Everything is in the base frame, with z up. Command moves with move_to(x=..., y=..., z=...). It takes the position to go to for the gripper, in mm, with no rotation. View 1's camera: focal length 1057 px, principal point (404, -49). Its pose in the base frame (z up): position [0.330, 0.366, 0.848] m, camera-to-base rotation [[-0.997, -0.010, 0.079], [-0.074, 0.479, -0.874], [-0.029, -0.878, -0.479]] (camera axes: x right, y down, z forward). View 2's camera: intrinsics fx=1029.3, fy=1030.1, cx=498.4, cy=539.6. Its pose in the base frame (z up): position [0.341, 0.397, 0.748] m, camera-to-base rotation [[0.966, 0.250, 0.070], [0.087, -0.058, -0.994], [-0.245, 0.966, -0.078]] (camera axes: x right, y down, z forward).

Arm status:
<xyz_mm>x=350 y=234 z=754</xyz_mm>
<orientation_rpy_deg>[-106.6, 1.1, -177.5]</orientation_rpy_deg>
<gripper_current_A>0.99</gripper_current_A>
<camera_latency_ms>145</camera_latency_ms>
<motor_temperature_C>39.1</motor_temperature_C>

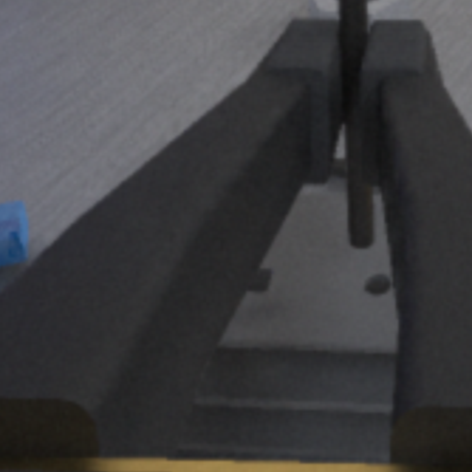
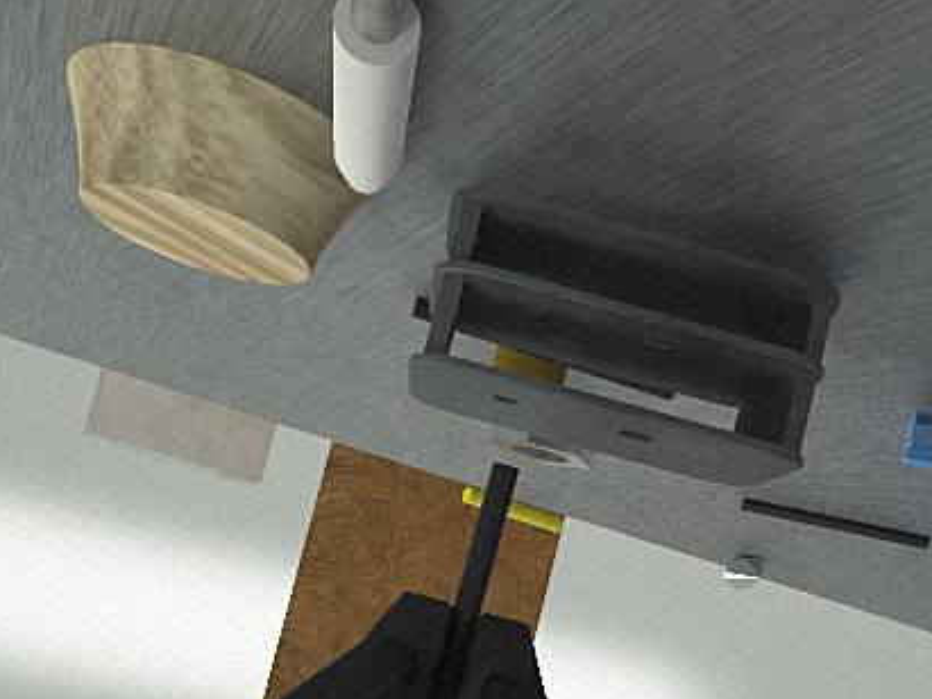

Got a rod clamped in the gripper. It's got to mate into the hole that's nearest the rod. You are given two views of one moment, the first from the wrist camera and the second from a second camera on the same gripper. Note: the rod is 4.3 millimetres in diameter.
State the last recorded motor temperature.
39.1 C

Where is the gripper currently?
x=350 y=234 z=754

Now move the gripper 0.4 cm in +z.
move_to(x=350, y=234, z=758)
